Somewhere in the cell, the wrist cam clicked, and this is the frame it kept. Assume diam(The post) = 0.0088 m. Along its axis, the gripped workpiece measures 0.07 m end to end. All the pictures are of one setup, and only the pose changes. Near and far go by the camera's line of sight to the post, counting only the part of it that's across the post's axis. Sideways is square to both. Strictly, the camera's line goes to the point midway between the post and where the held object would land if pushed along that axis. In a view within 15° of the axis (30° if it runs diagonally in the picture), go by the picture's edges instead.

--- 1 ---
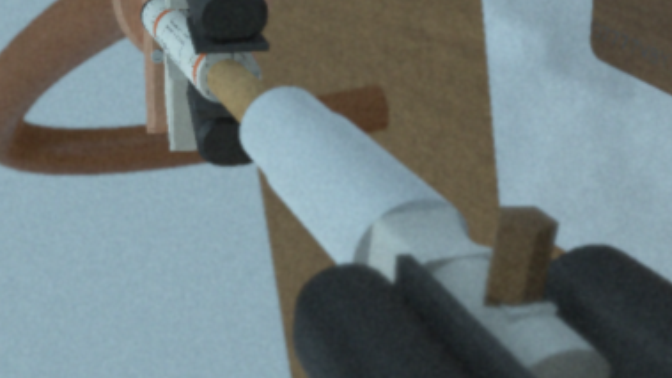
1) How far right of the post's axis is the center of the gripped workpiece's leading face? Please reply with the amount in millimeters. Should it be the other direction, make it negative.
-1.3

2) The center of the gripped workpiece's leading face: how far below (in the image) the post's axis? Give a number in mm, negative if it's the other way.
-1.8

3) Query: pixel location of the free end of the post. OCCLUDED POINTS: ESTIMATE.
(259, 109)

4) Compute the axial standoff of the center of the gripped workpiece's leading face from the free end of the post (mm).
17.6

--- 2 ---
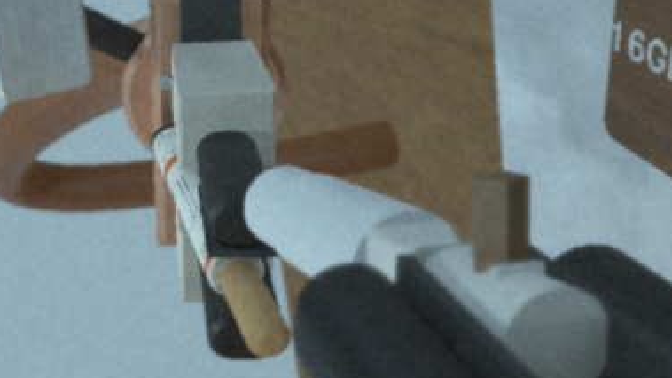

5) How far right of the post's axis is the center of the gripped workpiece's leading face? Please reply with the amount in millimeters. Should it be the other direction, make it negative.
14.8

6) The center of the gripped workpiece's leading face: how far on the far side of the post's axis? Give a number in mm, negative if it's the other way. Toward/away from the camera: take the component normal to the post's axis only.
-26.0

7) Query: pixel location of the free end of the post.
(271, 343)

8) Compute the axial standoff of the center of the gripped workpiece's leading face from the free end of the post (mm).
1.7

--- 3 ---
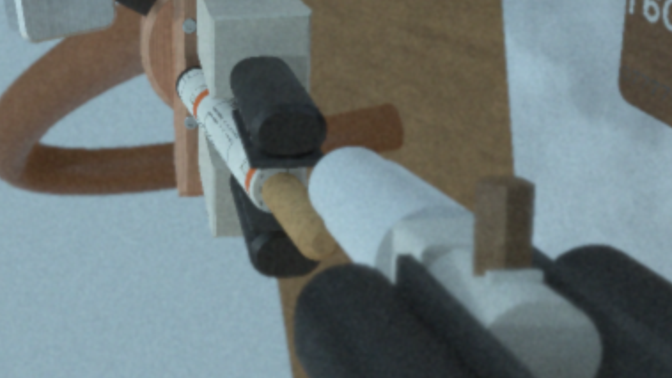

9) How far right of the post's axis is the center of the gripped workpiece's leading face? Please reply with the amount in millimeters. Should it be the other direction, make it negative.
10.4

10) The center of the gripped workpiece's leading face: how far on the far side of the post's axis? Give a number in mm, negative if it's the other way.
-8.3

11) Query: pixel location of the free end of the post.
(324, 243)

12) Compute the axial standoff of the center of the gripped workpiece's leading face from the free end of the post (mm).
4.2

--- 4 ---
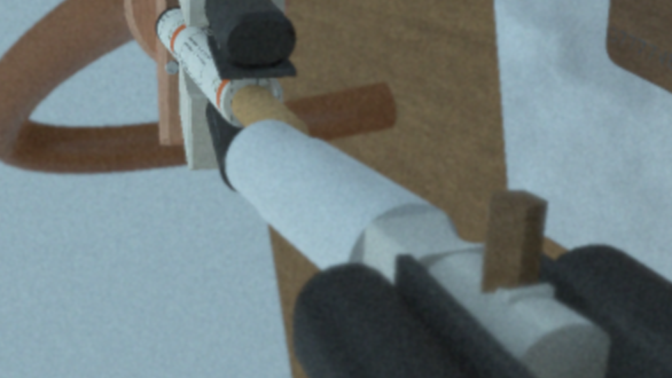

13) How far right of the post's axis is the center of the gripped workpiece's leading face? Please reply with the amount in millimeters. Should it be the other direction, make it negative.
-7.6

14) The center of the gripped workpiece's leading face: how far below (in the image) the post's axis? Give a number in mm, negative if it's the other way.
-0.1

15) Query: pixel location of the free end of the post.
(289, 142)

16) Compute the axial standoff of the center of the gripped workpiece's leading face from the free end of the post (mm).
9.9

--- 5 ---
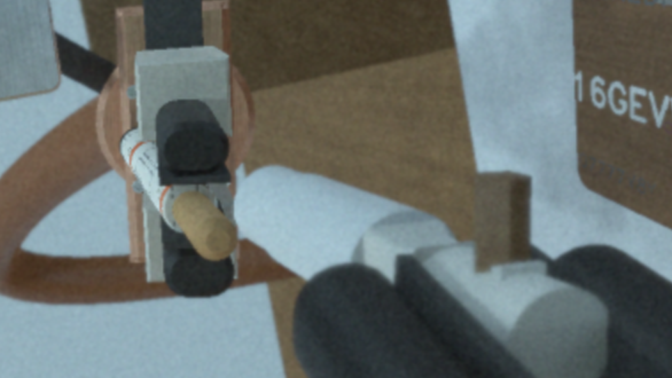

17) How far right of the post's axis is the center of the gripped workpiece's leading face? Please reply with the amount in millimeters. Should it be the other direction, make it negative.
6.9

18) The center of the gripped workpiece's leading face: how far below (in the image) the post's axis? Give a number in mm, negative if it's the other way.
-9.7

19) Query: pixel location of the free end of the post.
(218, 241)

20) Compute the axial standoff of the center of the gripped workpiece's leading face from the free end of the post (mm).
11.5

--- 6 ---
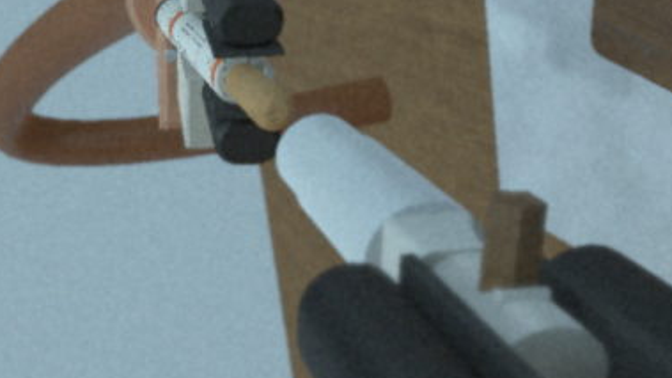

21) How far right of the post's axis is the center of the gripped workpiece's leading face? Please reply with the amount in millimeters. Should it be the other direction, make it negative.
-0.2

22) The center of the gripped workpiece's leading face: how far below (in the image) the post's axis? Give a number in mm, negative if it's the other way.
0.2

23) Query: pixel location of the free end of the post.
(276, 113)

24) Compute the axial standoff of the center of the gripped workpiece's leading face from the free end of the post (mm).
25.4

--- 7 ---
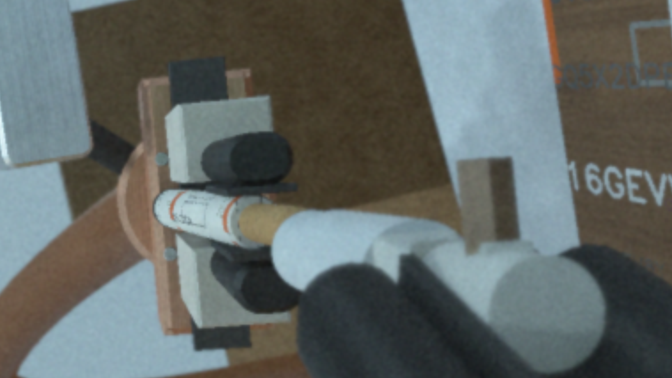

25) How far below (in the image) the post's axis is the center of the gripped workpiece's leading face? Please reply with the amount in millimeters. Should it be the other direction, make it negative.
3.5

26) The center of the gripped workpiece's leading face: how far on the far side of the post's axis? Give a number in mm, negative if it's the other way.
-1.4

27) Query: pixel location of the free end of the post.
(301, 229)

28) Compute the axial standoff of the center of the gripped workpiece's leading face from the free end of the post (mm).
10.7
